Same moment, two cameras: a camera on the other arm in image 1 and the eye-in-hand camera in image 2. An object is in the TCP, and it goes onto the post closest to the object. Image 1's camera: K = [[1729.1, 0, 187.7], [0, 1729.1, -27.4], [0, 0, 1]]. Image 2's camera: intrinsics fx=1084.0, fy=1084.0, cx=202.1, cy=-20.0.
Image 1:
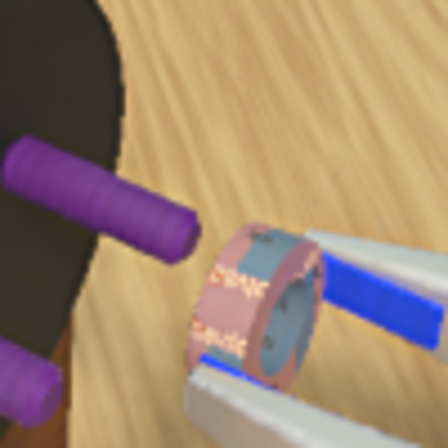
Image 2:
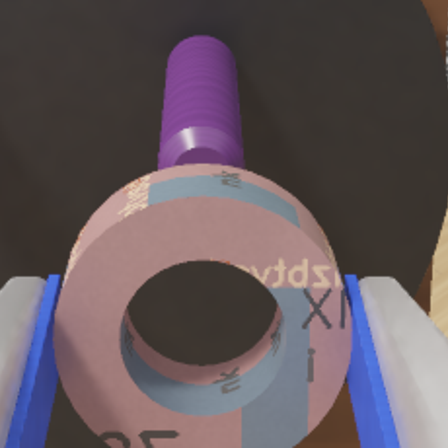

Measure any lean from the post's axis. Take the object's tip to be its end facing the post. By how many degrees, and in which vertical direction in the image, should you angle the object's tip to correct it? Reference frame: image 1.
4.5° up

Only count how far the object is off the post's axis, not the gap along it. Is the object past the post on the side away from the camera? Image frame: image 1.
Yes

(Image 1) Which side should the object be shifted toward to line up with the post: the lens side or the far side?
the lens side

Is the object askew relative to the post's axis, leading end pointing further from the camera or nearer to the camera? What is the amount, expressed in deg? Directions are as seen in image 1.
4.2° further

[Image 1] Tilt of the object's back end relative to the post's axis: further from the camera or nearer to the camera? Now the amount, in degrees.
4.2° nearer

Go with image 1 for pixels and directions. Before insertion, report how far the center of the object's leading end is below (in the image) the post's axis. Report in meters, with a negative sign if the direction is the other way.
0.008
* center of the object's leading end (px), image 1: (231, 308)
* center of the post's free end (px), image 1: (191, 242)
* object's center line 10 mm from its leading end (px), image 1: (277, 325)
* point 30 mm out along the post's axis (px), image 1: (332, 307)
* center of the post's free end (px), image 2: (201, 173)
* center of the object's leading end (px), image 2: (202, 294)
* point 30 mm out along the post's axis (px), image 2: (200, 298)
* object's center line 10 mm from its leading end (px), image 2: (202, 333)
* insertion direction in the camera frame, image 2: [0.00, -0.27, 0.96]
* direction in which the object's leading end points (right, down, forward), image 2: [-0.01, -0.16, 0.99]
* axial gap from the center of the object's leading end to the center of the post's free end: 0.010 m
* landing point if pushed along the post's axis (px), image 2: (202, 255)
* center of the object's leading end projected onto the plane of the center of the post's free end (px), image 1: (187, 287)

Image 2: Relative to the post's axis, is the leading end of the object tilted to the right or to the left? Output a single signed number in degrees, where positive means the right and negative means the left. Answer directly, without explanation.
-0.5
